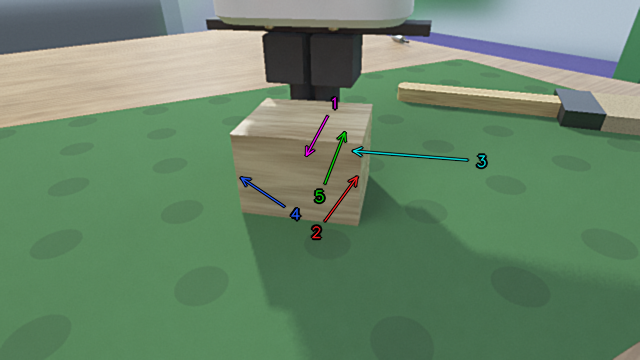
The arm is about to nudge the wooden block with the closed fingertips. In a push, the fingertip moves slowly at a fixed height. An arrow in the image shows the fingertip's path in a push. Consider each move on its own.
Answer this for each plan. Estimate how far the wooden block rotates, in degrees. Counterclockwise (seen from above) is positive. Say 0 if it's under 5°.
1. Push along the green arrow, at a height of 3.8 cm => 30
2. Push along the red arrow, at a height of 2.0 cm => 26
